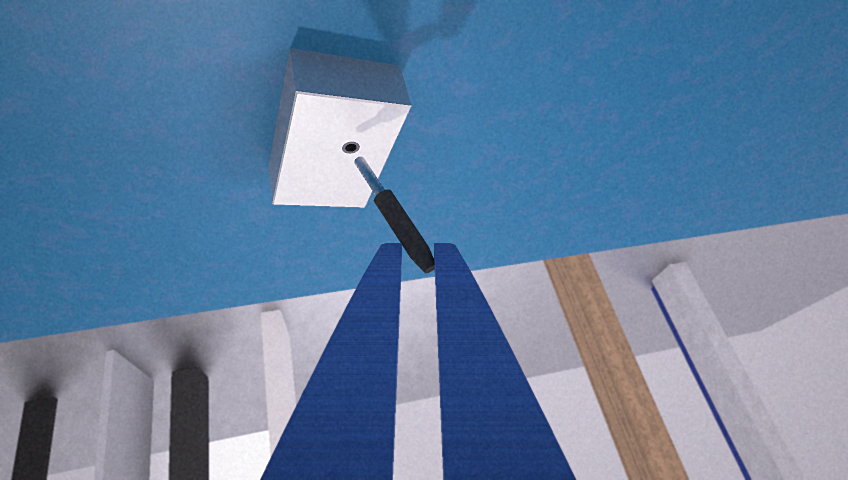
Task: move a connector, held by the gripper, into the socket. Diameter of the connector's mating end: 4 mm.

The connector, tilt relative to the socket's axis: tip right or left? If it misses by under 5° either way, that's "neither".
Left

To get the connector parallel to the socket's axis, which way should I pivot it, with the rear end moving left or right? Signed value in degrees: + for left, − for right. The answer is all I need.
19

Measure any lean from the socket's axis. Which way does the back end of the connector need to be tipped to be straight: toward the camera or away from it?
The back end needs to be tipped toward the camera.

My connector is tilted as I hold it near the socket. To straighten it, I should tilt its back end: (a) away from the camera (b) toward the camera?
b

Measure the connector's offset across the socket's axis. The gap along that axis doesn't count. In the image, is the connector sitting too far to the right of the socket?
Yes

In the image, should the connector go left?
Yes

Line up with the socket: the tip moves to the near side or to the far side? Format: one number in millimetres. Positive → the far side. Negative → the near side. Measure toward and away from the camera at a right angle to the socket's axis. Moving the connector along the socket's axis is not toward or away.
5.3
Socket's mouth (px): (350, 147)
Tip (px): (358, 159)
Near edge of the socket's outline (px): (350, 143)
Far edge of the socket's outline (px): (351, 151)
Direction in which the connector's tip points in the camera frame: [-0.52, -0.77, 0.37]
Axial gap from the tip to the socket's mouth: 10.5 mm
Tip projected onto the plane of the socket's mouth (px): (353, 137)
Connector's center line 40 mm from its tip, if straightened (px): (377, 255)
